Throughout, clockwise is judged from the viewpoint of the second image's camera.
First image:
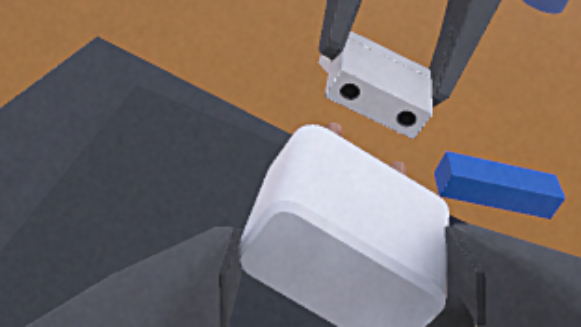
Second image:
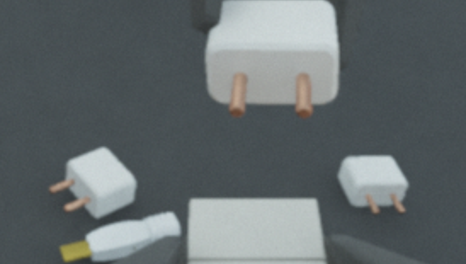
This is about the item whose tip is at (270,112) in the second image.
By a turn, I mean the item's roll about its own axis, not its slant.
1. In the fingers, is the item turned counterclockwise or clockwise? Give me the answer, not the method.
Counterclockwise
